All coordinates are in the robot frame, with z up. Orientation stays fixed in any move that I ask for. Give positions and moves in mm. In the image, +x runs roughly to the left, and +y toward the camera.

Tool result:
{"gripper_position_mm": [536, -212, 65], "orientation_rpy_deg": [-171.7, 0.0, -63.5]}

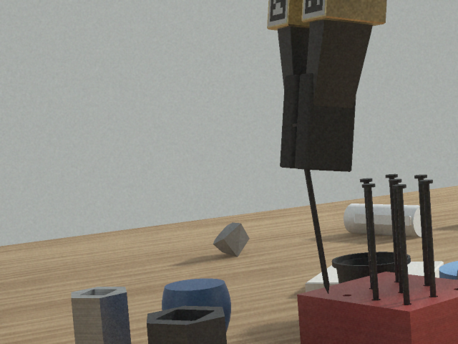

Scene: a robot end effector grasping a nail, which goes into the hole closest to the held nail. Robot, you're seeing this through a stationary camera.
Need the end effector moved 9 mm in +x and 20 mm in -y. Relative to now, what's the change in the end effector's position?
[9, -20, 0]
